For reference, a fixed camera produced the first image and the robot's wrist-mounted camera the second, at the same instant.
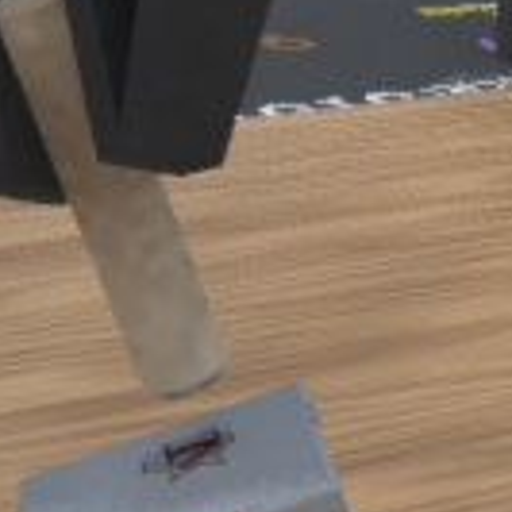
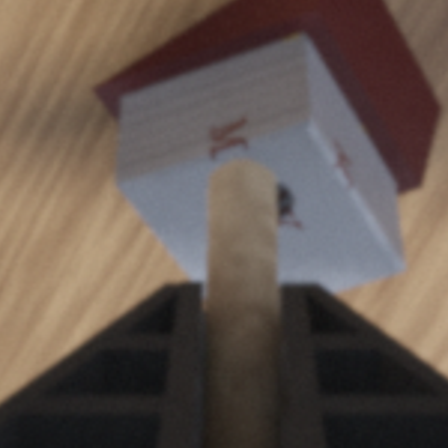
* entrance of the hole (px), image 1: [187, 451]
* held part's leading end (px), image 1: [191, 383]
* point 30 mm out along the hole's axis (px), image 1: [78, 117]
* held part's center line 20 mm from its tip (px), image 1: [109, 176]
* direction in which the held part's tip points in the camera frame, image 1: [0.31, 0.92, 0.24]
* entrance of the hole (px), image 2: [259, 202]
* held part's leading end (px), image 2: [242, 172]
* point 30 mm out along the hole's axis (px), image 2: [266, 428]
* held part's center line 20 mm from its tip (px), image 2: [242, 331]
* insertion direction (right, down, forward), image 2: [-0.01, -0.62, 0.79]
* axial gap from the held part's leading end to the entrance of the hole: 3.0 mm
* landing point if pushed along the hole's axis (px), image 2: [242, 153]
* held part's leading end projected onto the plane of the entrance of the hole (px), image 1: [201, 415]
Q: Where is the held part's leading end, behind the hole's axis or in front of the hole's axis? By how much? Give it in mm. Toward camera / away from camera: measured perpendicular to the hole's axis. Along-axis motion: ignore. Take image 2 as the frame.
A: 8.8 mm in front
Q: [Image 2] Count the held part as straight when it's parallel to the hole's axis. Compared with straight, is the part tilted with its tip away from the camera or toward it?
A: It's tilted with its tip toward the camera.
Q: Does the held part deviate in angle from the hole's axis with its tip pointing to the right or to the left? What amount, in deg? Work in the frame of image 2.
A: 1° right
